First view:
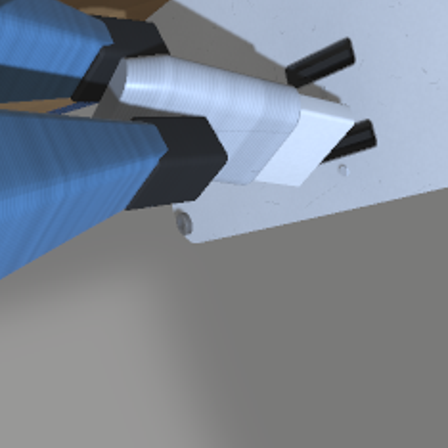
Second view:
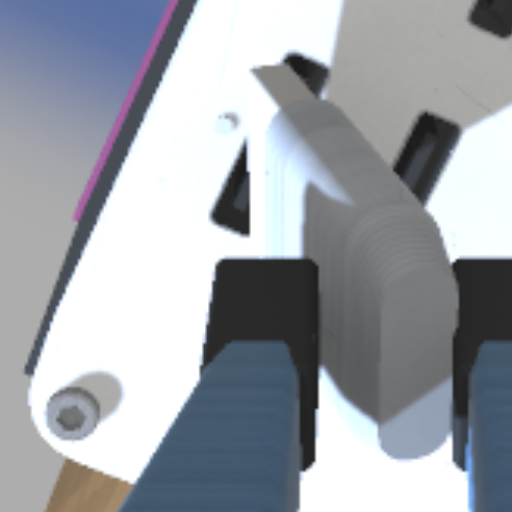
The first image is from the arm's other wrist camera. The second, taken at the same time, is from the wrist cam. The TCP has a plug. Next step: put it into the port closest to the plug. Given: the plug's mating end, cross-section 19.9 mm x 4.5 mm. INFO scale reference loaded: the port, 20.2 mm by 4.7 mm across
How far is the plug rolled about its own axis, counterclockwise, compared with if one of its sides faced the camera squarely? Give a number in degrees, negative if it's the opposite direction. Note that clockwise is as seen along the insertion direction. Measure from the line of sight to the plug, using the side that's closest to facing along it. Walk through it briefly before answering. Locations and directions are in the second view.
Across its tip, its midline runs from (248,158) to (290,153)
Square to the camera, that would run from (251,168) to (287,143)
So it's rolled about 31° clockwise
So: -31

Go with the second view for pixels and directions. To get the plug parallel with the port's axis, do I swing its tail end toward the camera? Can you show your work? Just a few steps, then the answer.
Tip at (269,155)
30 mm back along its center line: (368,296)
If it were straight, that would be at (263,268)
The difference has a component of 30.2 px away from the camera
At about 11.0 px/mm, that's 30.2 / 11.0 = 2.7 mm
Its tail end leans asin(2.7 / 30) = 5° that way, so its tip points toward the camera
So: Yes

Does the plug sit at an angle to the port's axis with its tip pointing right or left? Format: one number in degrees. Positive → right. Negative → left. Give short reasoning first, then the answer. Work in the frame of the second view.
Tip at (269,155)
30 mm back along its center line: (368,296)
If it were straight, that would be at (263,268)
The difference has a component of 106.7 px right
At about 11.84 px/mm, that's 106.7 / 11.84 = 9.0 mm
Its tail end leans asin(9.0 / 30) = 17° that way, so its tip points left
So: -17

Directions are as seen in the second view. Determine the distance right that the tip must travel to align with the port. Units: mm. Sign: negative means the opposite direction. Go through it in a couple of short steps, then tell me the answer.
Tip at (269,155), port at (269,145)
Gap along the axis ≈ 3.7 mm
Pushed straight in, it lands at (269,144)
Its miss has a component of 0.5 px right
Scale that way ≈ 9.69 px/mm
Offset = 0.5 / 9.69 = 0.1 mm
So: -0.1

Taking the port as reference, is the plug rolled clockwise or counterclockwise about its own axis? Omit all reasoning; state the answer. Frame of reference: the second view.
Counterclockwise

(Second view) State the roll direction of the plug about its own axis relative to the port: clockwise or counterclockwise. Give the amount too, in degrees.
Counterclockwise, 25°
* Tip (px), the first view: (322,147)
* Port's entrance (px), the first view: (337,144)
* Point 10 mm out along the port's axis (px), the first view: (297,153)
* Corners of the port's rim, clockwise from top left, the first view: (302,142), (370,119), (377,145), (309,166)
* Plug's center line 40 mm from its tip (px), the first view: (117,107)
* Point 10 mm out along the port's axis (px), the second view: (267,177)
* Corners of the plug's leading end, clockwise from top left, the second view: (247,66), (290,62), (290,239), (249,245)
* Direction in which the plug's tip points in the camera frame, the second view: [-0.34, -0.37, 0.86]
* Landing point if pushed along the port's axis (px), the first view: (337,144)
